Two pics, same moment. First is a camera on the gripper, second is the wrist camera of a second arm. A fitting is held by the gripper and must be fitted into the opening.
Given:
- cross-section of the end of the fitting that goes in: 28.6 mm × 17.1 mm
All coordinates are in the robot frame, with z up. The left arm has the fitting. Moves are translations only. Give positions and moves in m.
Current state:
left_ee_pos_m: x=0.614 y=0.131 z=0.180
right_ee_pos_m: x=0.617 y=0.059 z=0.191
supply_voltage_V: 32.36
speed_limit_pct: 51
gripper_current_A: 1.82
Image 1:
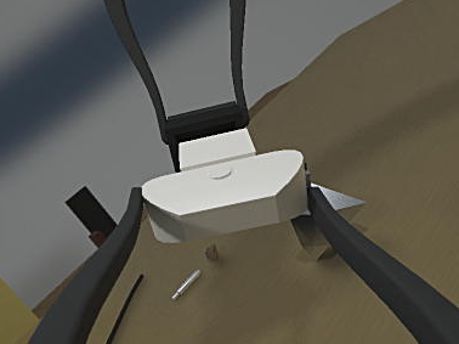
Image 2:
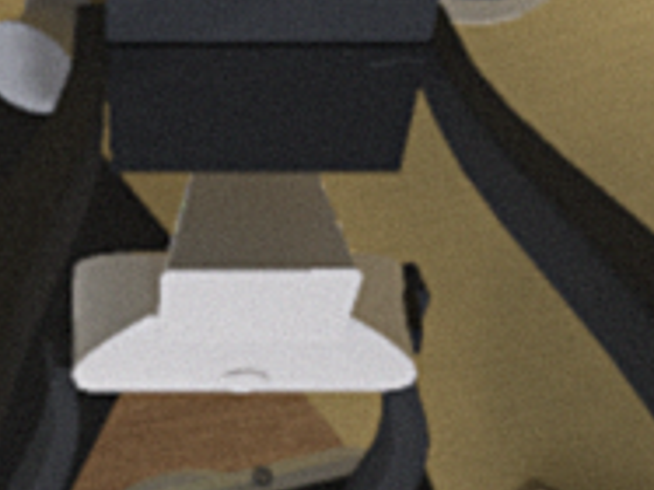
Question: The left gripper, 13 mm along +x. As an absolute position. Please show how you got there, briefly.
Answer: Now at x=0.614 y=0.131 z=0.180
Move by x=0.013 y=0.000 z=0.000
x: 0.614 + 0.013 = 0.627
y: 0.131 + 0.000 = 0.131
z: 0.180 + 0.000 = 0.180
Answer: x=0.627 y=0.131 z=0.180
